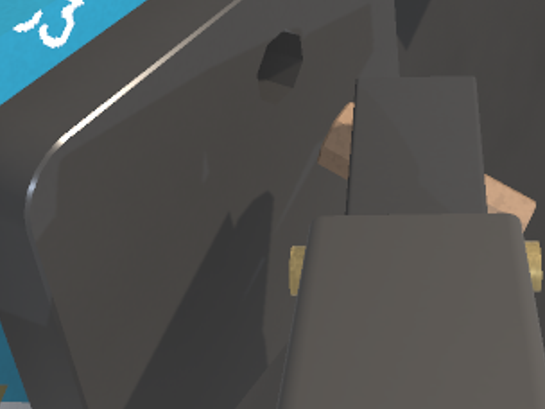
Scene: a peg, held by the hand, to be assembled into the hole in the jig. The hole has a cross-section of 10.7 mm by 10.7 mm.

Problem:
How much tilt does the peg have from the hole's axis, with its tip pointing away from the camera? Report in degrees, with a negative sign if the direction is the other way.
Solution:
-18
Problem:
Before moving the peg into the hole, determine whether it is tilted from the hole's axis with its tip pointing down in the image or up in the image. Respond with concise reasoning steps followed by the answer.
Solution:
Tip at (334, 131)
10 mm back along its center line: (396, 165)
If it were straight, that would be at (396, 151)
The difference has a component of 14.3 px down in the image
At about 7.34 px/mm, that's 14.3 / 7.34 = 1.9 mm
Its back end leans asin(1.9 / 10) = 11° that way, so its tip points up in the image
Answer: up
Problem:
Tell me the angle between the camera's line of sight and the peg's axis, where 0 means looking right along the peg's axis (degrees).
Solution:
80
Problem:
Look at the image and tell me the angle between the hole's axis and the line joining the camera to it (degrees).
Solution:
58
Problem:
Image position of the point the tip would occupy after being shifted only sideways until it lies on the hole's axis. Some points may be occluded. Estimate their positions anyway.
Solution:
(345, 86)
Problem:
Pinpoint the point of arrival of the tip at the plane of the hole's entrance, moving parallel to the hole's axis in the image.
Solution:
(269, 110)
